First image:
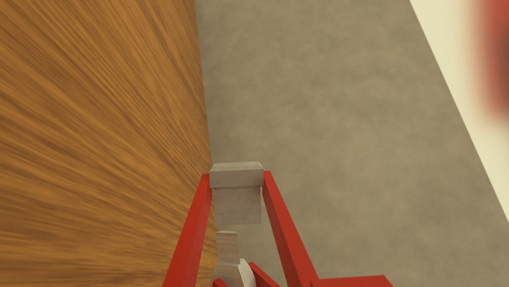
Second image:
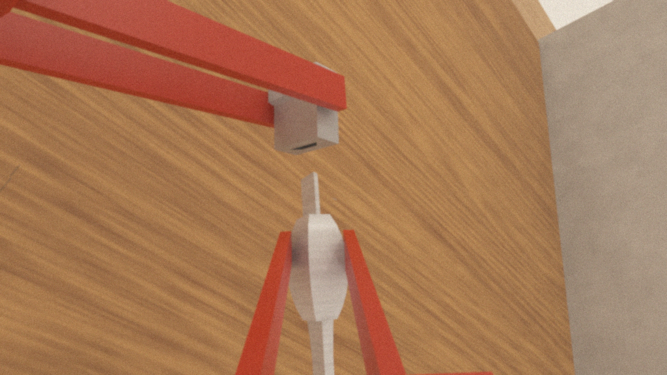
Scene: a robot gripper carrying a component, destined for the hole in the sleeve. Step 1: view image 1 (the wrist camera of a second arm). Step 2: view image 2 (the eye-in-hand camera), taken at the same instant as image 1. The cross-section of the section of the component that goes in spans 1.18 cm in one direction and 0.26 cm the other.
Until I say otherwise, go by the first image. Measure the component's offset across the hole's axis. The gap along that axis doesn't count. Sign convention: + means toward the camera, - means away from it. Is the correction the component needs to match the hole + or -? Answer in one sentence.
The correction is +.
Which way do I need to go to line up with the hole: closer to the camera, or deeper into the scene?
Closer to the camera.
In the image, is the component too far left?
Yes
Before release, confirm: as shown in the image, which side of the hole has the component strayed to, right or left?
Left
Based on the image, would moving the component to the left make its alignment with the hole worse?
Yes
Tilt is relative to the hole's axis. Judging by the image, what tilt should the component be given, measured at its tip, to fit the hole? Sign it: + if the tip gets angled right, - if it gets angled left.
3°
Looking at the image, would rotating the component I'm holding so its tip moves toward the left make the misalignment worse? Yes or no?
Yes
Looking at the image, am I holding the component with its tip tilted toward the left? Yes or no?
Yes
